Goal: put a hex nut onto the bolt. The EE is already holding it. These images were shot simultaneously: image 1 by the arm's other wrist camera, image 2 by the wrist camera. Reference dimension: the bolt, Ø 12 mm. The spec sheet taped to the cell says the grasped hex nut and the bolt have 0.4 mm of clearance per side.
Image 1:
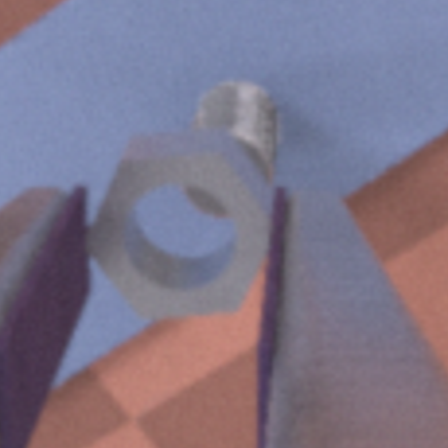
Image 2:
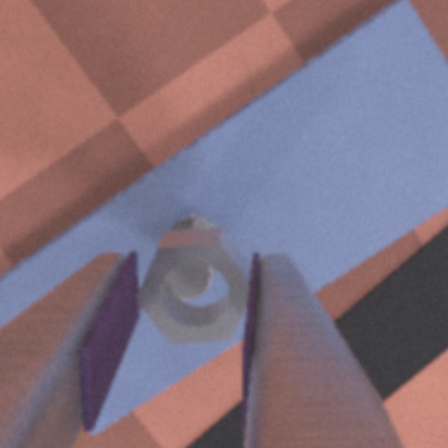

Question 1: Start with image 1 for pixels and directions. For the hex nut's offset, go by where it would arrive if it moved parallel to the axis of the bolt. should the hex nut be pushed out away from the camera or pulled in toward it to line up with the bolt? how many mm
pulled in toward the camera, 2.9 mm
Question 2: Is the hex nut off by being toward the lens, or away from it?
Away from the lens, 2.9 mm.
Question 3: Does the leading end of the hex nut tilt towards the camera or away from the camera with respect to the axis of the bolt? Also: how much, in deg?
0.4° away
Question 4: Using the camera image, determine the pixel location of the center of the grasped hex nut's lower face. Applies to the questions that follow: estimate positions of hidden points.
[188, 207]
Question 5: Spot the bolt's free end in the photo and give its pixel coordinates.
[225, 175]
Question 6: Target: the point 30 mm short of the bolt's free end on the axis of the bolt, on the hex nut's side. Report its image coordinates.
[203, 268]
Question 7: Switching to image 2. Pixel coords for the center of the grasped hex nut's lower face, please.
[199, 275]
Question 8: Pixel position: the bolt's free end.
[183, 274]
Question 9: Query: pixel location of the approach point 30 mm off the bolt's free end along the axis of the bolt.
[164, 334]
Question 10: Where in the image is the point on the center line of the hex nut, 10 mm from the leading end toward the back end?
[194, 294]
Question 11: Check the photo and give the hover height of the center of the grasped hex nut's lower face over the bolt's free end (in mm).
6.2
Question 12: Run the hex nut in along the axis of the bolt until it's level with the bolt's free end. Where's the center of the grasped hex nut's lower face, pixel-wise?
[202, 265]
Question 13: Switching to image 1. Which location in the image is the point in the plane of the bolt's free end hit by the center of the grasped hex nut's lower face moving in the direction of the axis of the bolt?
[193, 190]
